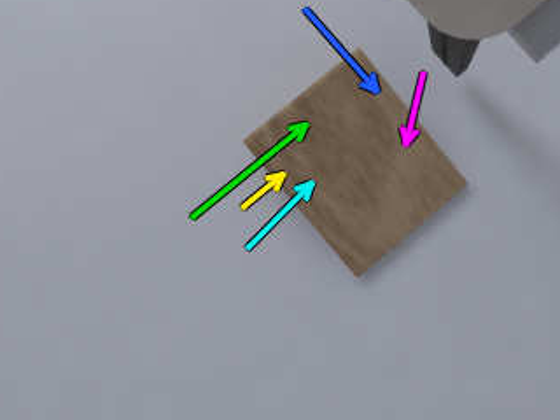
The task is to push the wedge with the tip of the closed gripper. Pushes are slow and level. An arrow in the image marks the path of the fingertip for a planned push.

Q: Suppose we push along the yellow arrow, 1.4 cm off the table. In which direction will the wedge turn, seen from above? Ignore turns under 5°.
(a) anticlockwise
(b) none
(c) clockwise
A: b
